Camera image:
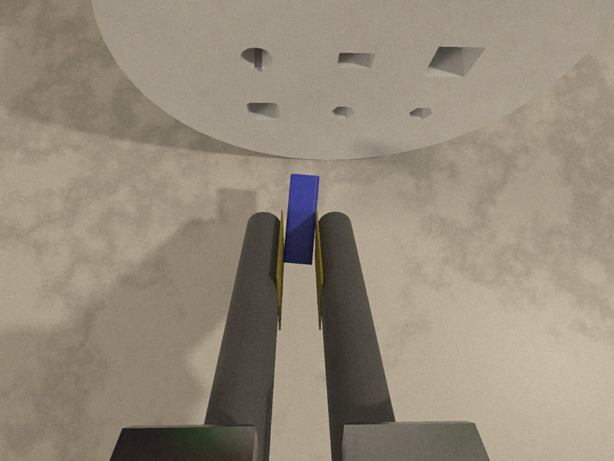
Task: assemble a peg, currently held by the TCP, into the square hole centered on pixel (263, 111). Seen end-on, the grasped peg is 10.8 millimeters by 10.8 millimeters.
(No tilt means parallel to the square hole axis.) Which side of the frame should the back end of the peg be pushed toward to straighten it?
Right
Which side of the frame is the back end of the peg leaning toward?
Left
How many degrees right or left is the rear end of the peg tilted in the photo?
5° left.
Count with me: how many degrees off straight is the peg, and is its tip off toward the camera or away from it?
9 degrees, toward the camera.
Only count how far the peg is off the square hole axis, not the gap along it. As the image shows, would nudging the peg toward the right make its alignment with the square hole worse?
Yes
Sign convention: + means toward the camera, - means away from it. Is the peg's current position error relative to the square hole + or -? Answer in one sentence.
The error is -.
